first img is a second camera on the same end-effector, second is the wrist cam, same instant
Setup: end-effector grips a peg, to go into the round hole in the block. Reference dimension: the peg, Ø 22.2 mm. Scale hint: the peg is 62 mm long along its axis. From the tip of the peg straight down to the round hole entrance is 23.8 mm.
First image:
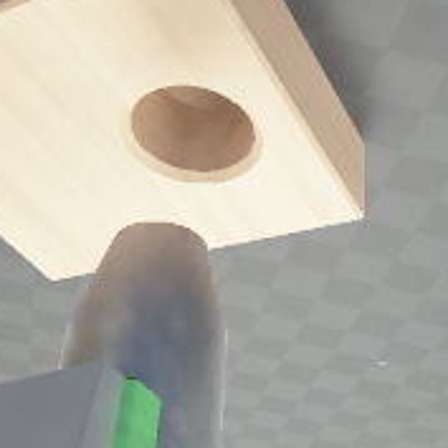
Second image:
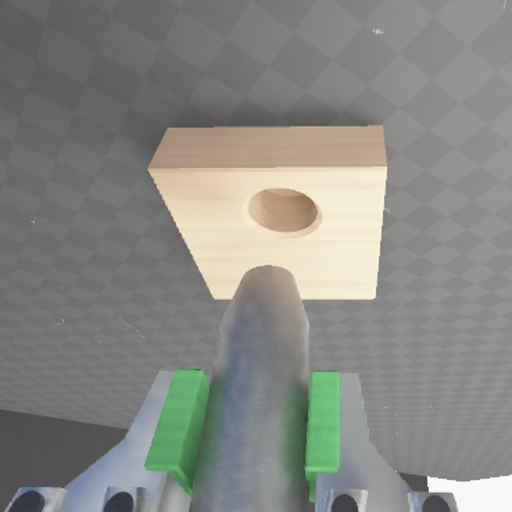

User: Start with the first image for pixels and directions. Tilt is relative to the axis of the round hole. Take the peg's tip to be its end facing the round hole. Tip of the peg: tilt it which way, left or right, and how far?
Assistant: 5.2° to the right
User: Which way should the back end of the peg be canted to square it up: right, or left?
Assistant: It should be canted left.
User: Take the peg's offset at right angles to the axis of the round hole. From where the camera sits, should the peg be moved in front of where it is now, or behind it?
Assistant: behind
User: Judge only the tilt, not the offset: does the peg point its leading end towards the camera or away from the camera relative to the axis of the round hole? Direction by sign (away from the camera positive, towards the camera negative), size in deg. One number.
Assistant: -1.2
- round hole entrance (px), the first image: (190, 137)
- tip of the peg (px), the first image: (160, 247)
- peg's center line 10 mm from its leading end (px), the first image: (151, 308)
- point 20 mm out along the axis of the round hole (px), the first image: (168, 231)
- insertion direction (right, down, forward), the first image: [0.10, -0.67, 0.74]
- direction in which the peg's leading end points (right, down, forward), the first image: [0.02, -0.70, 0.71]
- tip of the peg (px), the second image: (268, 280)
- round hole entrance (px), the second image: (282, 215)
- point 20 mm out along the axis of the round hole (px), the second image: (274, 269)
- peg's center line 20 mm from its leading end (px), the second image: (263, 351)
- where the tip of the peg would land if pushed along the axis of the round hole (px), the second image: (278, 214)
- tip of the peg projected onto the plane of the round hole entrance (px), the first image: (188, 133)
